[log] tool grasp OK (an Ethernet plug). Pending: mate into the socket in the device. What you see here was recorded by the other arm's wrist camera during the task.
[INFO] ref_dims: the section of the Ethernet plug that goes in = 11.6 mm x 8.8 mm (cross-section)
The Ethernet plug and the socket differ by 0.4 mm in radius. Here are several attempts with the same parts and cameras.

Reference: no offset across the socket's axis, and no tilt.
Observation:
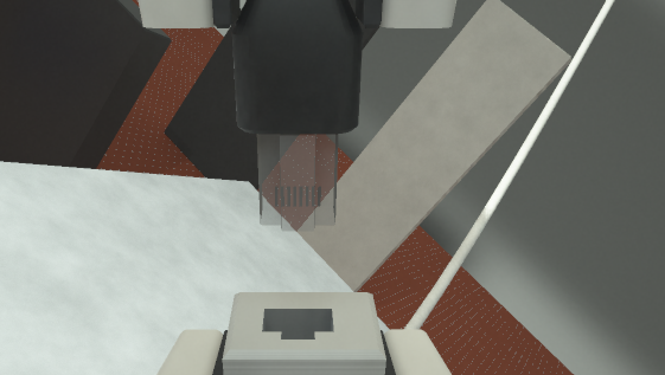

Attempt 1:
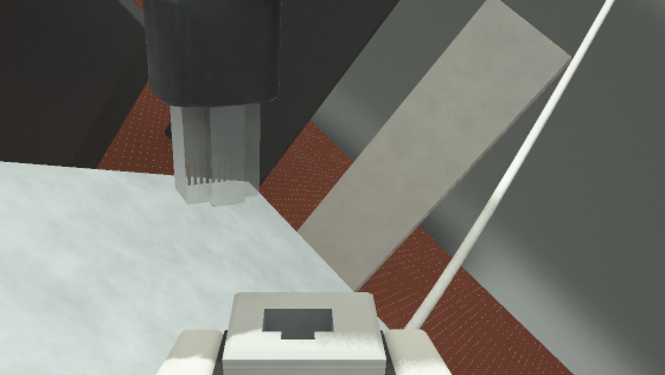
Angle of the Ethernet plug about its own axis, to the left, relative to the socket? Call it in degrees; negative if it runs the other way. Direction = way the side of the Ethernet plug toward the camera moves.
-26

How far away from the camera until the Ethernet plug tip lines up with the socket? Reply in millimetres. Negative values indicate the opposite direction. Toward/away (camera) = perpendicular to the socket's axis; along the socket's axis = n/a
-2
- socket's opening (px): (298, 319)
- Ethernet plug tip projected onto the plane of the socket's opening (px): (226, 315)

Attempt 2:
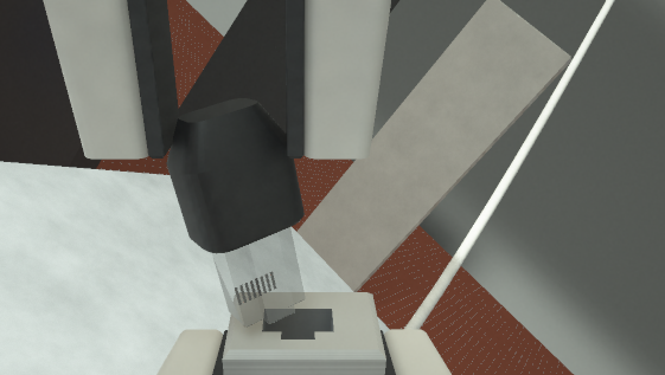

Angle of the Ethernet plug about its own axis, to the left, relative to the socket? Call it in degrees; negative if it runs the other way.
-31

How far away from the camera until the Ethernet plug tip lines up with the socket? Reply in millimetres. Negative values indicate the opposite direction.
2
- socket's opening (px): (298, 319)
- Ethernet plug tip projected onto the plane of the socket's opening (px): (268, 325)

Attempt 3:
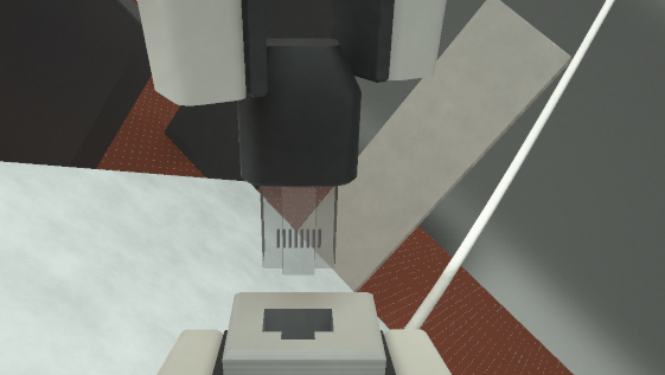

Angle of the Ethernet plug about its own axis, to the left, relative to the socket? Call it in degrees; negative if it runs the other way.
0

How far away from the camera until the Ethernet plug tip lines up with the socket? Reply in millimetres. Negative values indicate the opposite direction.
0
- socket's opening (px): (298, 319)
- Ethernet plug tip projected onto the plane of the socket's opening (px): (298, 320)

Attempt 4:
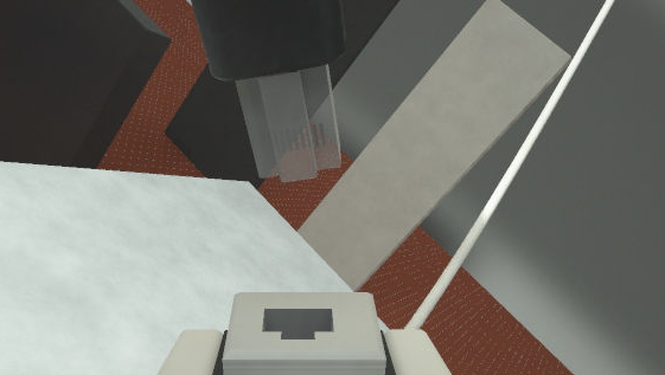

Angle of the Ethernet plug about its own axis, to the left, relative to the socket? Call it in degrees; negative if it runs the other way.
3

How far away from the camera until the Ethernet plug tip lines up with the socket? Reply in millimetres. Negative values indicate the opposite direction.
4
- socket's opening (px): (298, 319)
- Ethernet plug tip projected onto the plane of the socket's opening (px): (300, 331)

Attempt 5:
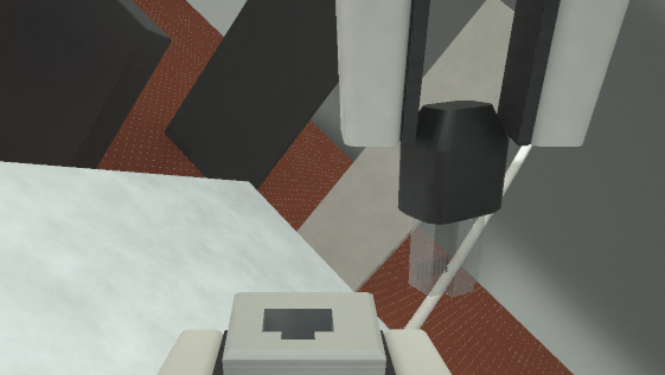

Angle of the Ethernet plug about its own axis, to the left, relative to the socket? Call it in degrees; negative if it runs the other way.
-28

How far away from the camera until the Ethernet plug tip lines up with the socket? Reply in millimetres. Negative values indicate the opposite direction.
-16
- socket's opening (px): (298, 319)
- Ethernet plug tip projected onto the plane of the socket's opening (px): (442, 286)

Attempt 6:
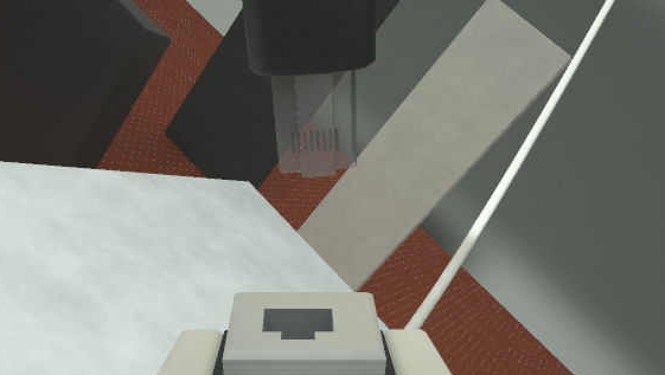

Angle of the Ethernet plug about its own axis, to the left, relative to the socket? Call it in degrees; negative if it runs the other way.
-2

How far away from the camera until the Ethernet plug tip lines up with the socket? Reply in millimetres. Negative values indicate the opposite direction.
-2
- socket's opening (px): (298, 319)
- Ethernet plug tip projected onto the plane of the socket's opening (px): (314, 313)

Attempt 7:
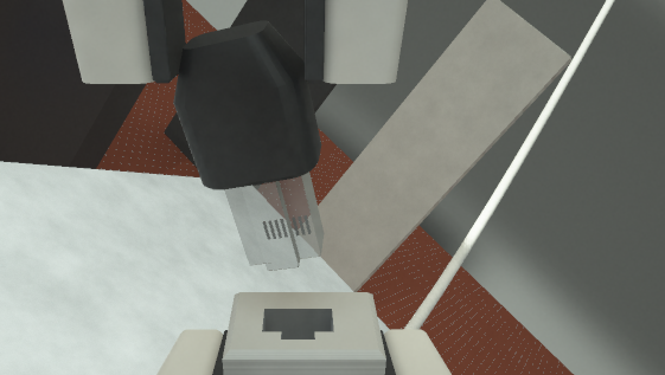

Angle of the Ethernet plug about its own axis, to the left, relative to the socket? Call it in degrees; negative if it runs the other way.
7

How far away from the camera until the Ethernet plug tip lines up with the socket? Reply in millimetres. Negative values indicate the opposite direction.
2
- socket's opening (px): (298, 319)
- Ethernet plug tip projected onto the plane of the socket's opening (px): (288, 325)
